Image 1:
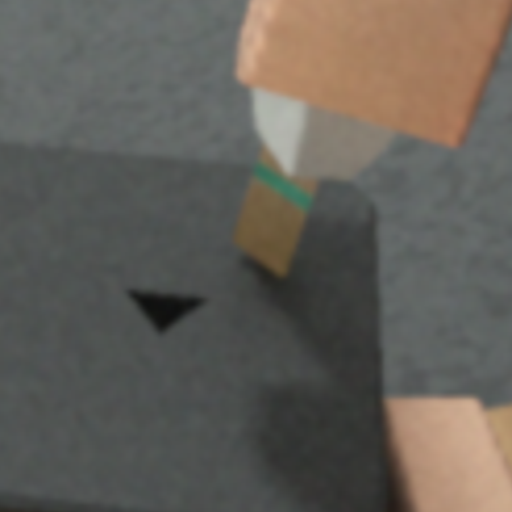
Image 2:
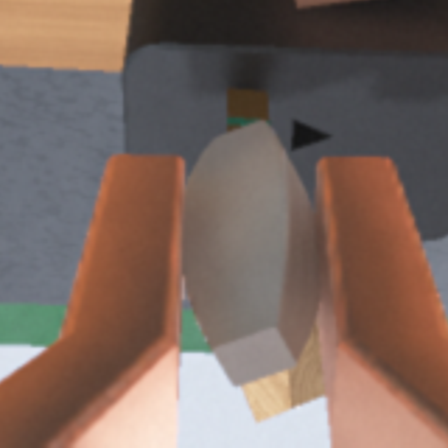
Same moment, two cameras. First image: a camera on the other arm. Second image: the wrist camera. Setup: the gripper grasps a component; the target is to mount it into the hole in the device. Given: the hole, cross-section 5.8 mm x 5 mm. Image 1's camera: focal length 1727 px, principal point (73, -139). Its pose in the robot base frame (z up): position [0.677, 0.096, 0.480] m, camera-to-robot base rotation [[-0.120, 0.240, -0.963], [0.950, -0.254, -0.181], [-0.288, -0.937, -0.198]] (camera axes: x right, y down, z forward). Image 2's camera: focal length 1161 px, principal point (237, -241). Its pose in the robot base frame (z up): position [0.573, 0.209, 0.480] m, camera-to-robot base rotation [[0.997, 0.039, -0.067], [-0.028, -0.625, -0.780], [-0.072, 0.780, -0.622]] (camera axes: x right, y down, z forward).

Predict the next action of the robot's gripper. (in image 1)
Tilt the component's rear end 12.7° left, pivoting on its tip. Turn it 25.4° clockwise, as seen from its rear end. Move the component 6.8 mm left and 7.0 mm to the near side. Then push it straight in.
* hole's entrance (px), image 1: (164, 307)
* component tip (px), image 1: (269, 254)
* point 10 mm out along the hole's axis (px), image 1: (171, 169)
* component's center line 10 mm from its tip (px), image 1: (311, 130)
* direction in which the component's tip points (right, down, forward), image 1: [-0.24, 0.91, 0.35]
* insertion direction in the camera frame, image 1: [-0.03, 0.95, 0.30]
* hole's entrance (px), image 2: (306, 135)
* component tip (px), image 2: (246, 99)
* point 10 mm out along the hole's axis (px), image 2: (308, 208)
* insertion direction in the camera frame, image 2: [0.02, -0.54, 0.84]
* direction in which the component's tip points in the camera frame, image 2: [-0.01, -0.34, 0.94]
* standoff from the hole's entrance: 0.4 mm
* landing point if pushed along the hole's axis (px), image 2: (246, 96)
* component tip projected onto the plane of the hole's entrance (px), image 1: (268, 260)
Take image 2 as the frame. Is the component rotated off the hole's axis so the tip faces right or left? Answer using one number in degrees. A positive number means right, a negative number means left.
-2.0
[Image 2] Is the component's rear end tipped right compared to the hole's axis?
yes
